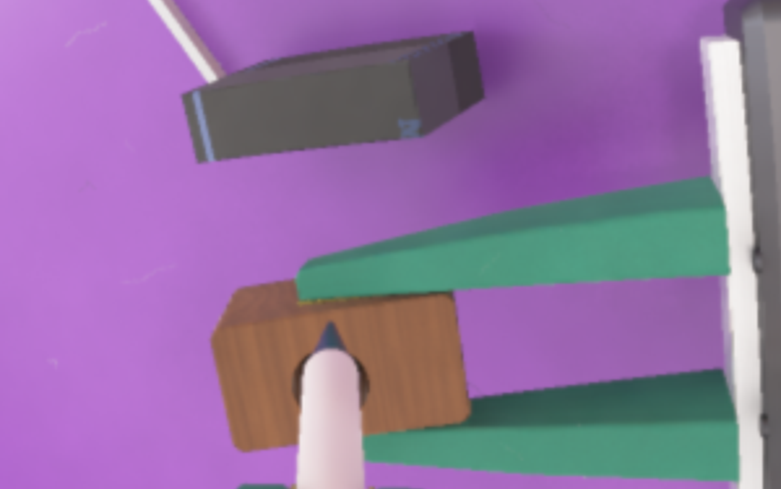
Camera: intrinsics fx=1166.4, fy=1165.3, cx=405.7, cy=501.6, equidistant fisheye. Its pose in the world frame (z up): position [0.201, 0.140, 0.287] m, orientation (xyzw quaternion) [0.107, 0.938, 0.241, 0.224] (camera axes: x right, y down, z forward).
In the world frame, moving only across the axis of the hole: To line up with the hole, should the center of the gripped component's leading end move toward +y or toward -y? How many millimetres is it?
13.0 mm +y

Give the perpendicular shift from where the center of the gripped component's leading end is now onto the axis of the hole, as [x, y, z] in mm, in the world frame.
[4.5, 13.0, 1.9]

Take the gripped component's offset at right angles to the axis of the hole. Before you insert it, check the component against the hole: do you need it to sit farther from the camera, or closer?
Farther

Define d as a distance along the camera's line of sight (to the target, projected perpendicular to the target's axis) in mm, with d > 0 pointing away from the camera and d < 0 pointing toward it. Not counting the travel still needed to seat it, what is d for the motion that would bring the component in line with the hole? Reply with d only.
13.7

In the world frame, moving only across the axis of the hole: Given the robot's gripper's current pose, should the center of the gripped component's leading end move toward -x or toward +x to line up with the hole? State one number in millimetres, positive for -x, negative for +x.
-4.5

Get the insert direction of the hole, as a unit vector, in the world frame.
[0.39, 0.00, -0.92]

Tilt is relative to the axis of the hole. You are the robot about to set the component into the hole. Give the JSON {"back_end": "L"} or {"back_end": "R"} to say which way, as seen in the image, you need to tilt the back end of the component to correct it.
{"back_end": "L"}

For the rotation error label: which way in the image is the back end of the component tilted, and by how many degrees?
Right, 3°

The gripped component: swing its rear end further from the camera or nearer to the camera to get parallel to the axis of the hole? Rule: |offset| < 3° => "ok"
ok

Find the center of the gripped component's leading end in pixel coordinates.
(330, 325)

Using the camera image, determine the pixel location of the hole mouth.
(330, 385)

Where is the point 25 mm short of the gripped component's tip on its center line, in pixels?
(330, 364)

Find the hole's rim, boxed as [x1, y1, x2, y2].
[291, 348, 369, 422]

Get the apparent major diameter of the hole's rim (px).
78

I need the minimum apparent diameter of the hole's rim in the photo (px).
73

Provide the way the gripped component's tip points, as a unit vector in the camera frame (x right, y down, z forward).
[-0.06, -0.42, 0.90]

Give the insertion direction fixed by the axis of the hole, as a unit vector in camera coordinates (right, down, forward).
[0.00, -0.42, 0.91]

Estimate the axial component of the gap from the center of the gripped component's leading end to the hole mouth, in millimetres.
3.1

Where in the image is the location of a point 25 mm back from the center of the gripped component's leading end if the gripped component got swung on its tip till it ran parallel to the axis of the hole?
(322, 364)

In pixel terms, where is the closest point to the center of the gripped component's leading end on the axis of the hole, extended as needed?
(329, 390)

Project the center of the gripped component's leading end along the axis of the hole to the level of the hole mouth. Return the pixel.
(331, 320)
